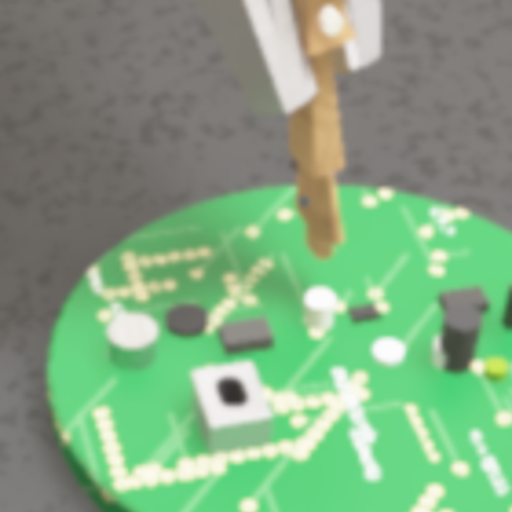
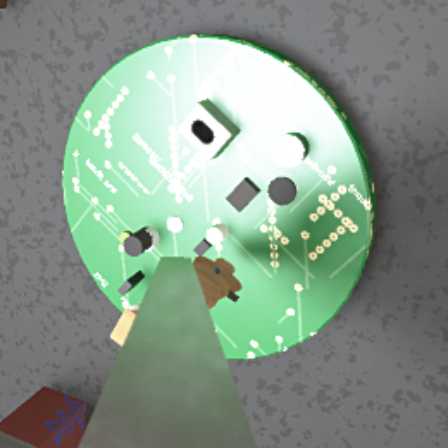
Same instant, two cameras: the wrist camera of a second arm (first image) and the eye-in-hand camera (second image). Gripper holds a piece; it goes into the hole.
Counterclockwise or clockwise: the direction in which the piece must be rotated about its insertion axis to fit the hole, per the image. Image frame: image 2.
clockwise

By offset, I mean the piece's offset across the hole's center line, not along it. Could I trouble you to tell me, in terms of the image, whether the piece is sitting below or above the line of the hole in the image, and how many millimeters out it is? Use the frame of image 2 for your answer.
Below, 34 mm

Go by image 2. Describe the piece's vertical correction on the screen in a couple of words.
Move it up

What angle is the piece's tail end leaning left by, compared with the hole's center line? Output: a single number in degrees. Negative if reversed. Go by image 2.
-5

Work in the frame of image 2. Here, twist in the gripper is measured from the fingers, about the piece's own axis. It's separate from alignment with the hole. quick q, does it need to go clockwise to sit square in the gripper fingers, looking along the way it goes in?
no

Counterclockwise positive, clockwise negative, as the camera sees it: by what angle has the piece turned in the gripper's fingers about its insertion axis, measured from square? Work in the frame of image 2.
-24°
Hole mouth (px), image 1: (231, 391)
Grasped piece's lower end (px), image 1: (319, 249)
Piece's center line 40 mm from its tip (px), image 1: (310, 20)
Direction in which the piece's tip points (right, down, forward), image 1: [0.12, 0.63, 0.77]
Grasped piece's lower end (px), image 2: (225, 266)
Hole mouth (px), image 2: (202, 132)
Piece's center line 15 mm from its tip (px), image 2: (206, 285)
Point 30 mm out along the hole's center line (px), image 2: (143, 156)
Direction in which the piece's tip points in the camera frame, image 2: [0.37, -0.21, 0.90]
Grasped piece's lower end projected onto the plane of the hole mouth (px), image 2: (227, 264)
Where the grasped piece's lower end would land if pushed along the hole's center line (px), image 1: (319, 256)

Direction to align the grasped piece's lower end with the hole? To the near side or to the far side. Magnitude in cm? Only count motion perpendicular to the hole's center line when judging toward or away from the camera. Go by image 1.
Near side, 3.2 cm

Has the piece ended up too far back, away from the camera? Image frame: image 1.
Yes
